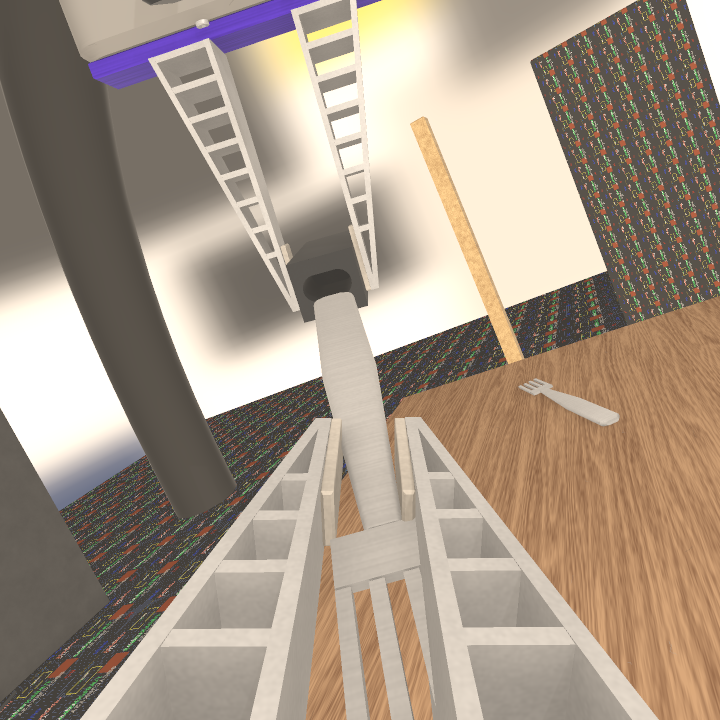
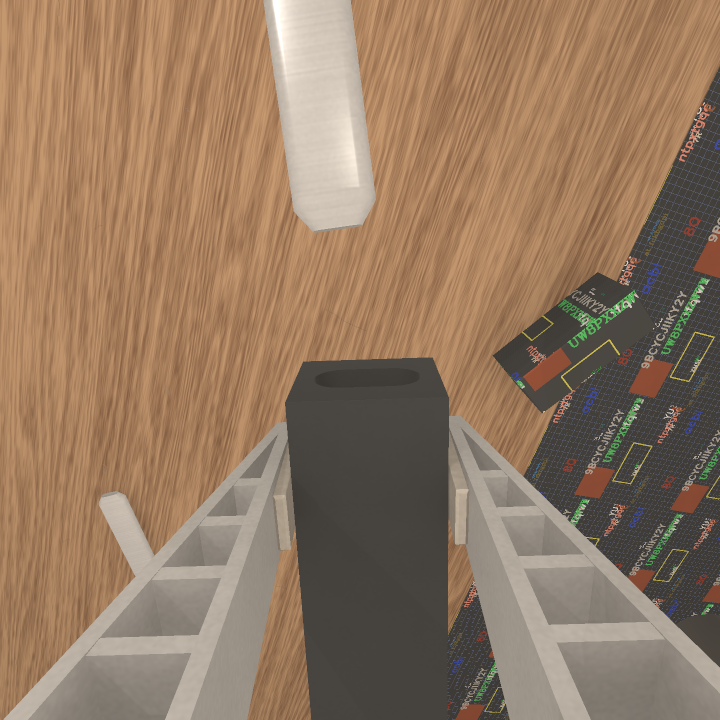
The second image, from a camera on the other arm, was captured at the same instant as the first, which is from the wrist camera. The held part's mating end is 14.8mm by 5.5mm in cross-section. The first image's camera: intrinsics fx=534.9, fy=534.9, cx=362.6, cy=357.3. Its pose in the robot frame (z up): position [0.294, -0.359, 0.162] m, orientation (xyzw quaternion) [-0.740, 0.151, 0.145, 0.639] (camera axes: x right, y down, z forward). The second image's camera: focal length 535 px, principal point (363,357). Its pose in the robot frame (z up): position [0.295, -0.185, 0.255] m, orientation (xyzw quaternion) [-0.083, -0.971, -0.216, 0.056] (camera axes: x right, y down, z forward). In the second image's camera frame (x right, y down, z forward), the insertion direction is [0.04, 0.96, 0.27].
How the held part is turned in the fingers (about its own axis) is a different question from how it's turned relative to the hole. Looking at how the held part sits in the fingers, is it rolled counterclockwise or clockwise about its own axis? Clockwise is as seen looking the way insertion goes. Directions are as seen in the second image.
counterclockwise
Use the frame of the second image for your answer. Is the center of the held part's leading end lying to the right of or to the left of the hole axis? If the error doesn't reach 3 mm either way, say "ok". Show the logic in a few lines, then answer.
Leading end at (337,228), hole at (367,377)
Gap along the axis ≈ 27.9 mm
Pushed straight in, it lands at (345,377)
Its miss has a component of 22.0 px left
Scale that way ≈ 5.2 px/mm
Offset = 22.0 / 5.2 = 4.2 mm
Answer: left
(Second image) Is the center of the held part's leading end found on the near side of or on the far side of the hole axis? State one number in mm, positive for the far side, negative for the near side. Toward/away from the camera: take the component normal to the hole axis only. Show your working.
The second image: leading end at (337,228), hole at (367,377)
The first image: leading end at (333,298), hole at (327,285)
Let g be the gap along the axis, d the offset away from the second image's camera, and s the offset to the right in the second image
s ≈ -4.2 mm
In the second image it looks 26.7 mm out along the axis: 0.95 g + 0.31 d + 0.01 s = 26.7
In the first image it looks 3.7 mm out along the axis: 0.21 g + 0.76 d + 0.61 s = 3.7
Solving: g = 28.0 mm, d = 0.5 mm
Answer: 0.5
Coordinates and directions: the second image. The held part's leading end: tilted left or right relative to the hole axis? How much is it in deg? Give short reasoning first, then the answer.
Leading end at (337,228)
30 mm back along its center line: (313,51)
If it were straight, that would be at (328,39)
The difference has a component of 16.1 px left
At about 5.97 px/mm, that's 16.1 / 5.97 = 2.7 mm
Its rear end leans asin(2.7 / 30) = 5° that way, so its leading end points right
Answer: 5° right
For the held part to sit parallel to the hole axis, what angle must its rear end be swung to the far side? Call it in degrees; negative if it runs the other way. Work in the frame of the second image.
-9
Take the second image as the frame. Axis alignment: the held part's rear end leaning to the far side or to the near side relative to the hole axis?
far side
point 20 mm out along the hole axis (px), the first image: (323,296)
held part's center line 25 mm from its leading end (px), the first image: (339,325)
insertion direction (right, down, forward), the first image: [0.01, -0.33, 0.94]
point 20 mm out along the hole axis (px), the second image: (363,272)
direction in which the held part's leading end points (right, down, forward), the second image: [0.13, 0.98, 0.12]
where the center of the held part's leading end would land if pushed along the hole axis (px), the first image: (337,283)
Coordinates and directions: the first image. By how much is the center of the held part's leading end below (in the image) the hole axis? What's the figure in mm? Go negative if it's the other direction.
-0.7
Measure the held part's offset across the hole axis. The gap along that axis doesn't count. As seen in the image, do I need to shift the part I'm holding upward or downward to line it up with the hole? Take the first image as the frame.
downward
